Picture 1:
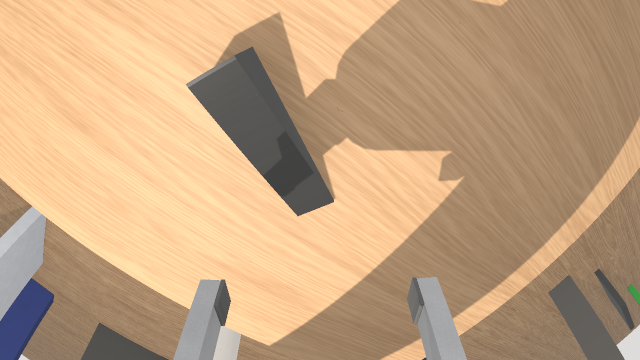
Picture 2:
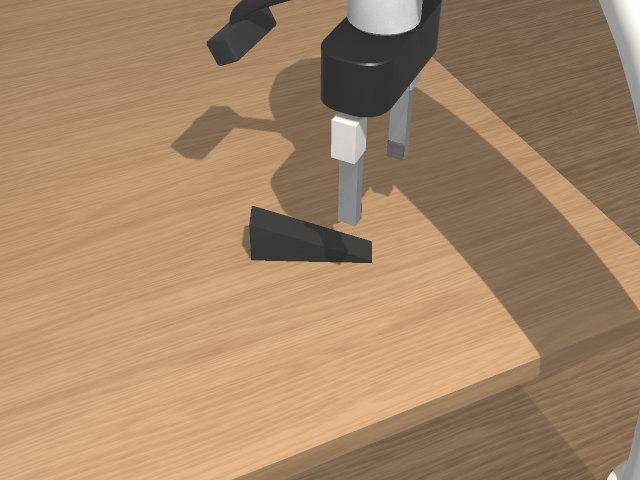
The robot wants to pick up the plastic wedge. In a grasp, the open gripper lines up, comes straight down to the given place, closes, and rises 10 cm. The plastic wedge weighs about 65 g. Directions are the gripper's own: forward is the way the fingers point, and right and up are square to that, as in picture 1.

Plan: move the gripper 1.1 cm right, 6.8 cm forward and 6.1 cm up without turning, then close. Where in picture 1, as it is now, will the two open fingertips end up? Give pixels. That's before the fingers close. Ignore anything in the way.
(256, 126) and (412, 126)

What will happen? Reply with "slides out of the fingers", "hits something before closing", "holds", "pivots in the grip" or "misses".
hits something before closing

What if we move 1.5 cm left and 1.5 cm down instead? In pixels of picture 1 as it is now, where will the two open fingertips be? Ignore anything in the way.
(207, 306) and (377, 308)

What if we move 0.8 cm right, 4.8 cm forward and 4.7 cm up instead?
(248, 162) and (415, 161)
